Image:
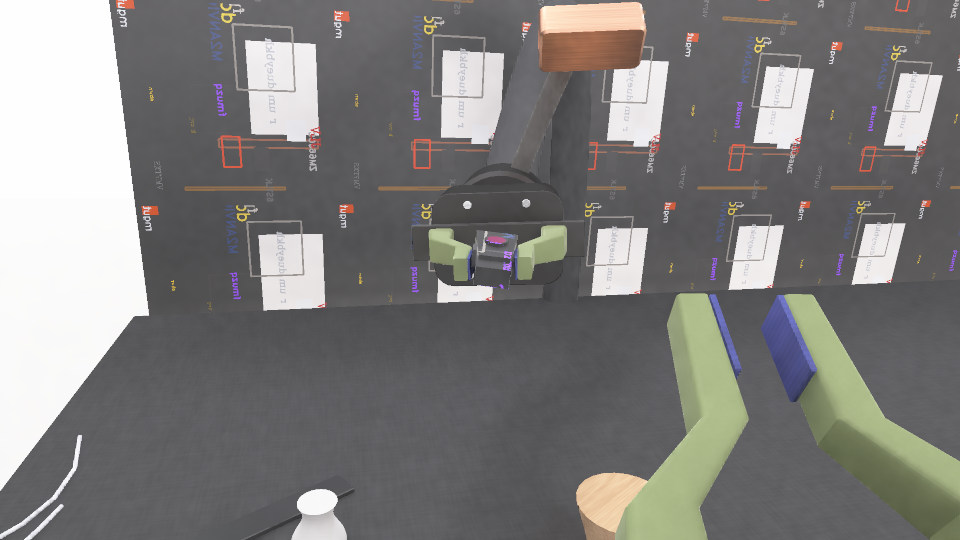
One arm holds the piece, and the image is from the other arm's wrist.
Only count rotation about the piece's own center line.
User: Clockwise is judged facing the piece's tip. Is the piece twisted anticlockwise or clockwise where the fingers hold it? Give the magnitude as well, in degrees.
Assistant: 9° clockwise
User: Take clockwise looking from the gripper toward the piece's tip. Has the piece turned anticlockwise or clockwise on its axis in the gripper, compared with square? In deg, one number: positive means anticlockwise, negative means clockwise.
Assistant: 9
